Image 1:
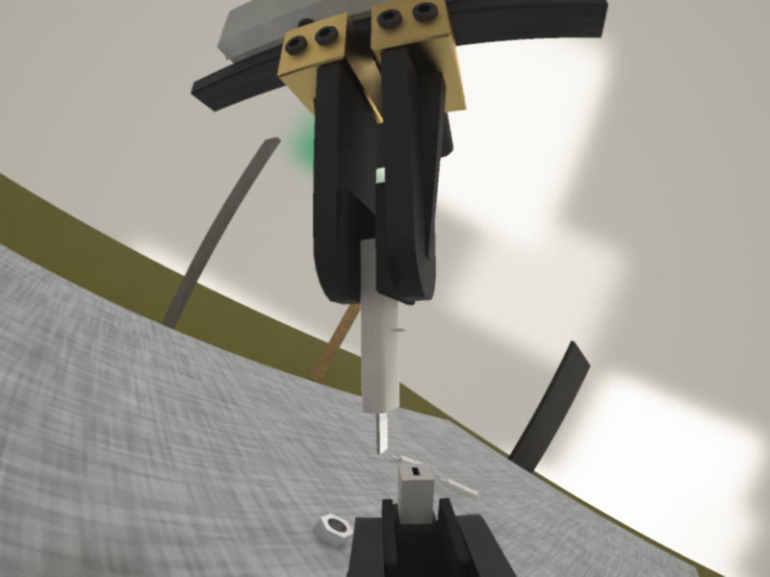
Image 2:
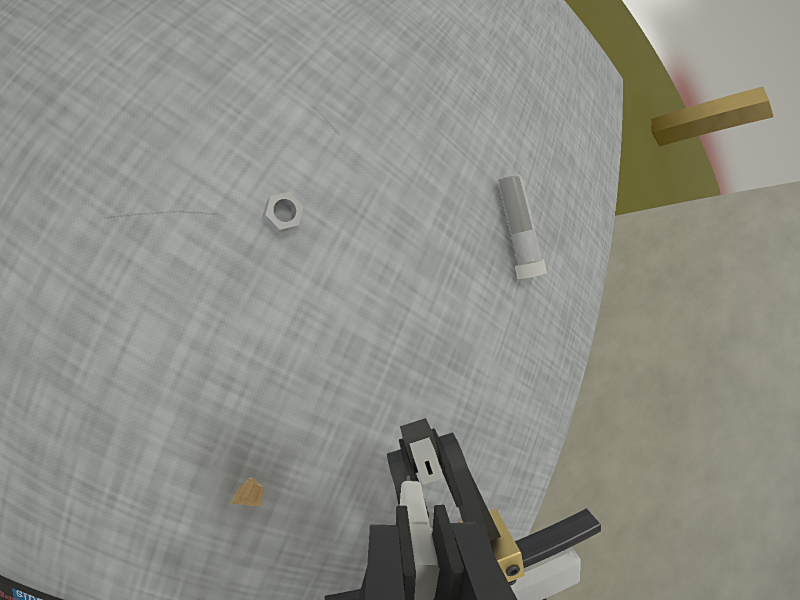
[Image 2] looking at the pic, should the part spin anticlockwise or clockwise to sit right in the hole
anticlockwise
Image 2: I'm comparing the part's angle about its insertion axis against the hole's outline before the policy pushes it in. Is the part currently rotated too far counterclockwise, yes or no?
No.
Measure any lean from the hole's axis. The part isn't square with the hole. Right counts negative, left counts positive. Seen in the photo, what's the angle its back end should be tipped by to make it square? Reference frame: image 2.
-2.0°
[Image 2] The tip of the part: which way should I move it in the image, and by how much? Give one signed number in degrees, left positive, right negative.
2.0°
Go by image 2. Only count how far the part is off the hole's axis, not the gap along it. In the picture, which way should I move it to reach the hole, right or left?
right
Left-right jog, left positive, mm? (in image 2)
-6.8 mm
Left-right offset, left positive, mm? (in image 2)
6.8 mm
